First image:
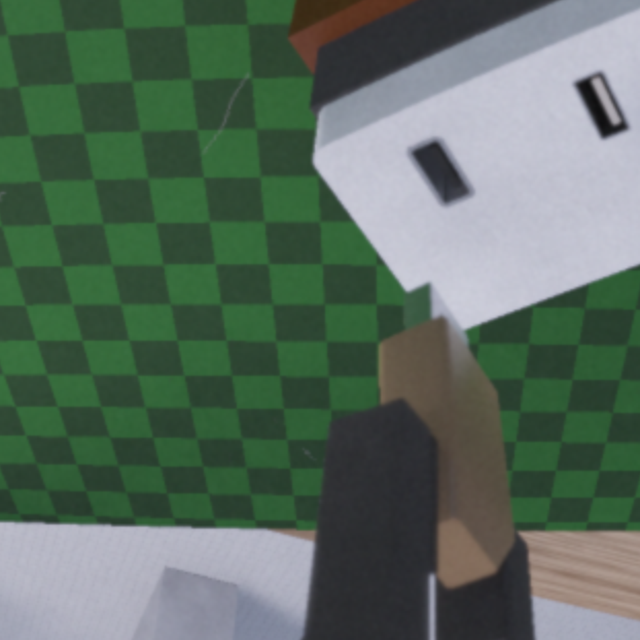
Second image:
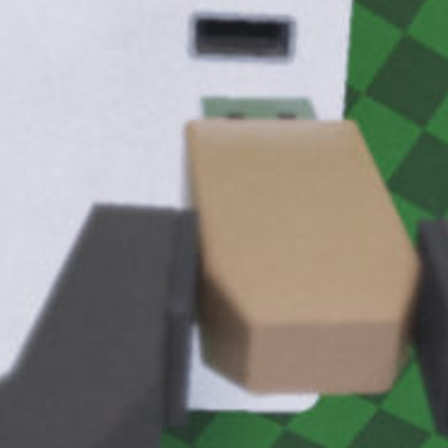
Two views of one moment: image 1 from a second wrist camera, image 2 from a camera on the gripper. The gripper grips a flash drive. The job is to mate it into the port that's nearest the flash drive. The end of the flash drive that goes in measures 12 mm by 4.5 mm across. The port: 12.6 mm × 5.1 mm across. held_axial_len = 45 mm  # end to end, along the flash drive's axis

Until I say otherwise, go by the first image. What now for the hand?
Tilt the flash drive's rear end 6 deg away from the camera, pivoting on its tip. Move the flash drive 1.3 mm right and 0.7 mm toward the camera. Then push it straight in.
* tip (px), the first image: (436, 315)
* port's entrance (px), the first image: (441, 172)
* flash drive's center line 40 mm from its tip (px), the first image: (450, 520)
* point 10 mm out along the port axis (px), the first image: (442, 208)
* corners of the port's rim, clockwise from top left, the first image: (410, 151), (437, 139), (471, 193), (444, 204)
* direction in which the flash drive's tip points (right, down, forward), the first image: [-0.04, -0.68, 0.73]
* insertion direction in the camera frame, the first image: [-0.01, -0.75, 0.66]
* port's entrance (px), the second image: (242, 37)
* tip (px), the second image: (253, 115)
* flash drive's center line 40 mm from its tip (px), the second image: (312, 320)
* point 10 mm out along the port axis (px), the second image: (244, 60)
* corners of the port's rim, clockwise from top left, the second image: (195, 17), (290, 21), (288, 58), (193, 54)
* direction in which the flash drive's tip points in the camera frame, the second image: [-0.12, -0.28, 0.95]
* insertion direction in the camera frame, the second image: [-0.04, -0.20, 0.98]
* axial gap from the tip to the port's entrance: 34.5 mm
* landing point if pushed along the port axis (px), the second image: (242, 27)
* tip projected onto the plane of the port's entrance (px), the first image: (433, 175)
